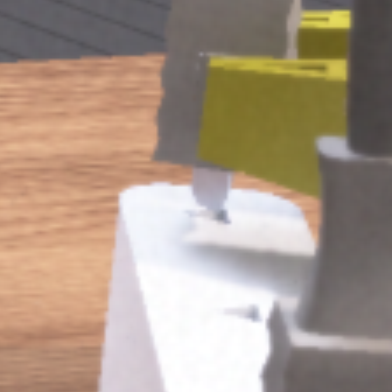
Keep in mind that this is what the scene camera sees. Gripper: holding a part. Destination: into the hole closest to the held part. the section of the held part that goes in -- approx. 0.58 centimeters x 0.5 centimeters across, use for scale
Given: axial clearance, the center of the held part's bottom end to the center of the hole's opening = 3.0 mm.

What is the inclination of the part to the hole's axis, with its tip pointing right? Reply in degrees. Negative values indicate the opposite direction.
1

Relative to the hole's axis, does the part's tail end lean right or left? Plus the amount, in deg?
Left, 1°

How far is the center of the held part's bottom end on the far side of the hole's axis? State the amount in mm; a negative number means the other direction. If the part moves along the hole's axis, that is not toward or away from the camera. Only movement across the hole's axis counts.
-6.4

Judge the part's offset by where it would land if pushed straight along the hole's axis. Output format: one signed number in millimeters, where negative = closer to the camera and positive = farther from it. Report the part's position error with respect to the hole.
-6.4

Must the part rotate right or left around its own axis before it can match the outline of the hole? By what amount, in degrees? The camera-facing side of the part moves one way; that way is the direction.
Hard to tell from this view: somewhere between 3° left and 34° right. I'd look again from closer, or from another side.
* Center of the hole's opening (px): [213, 215]
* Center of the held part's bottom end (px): [214, 208]
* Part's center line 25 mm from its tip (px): [233, 26]
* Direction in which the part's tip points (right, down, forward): [-0.05, 0.94, 0.33]
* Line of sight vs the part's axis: 72°
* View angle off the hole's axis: 72°
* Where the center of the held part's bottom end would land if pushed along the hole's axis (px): [211, 230]
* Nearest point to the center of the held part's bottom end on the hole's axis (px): [215, 193]
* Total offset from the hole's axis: 6.4 mm
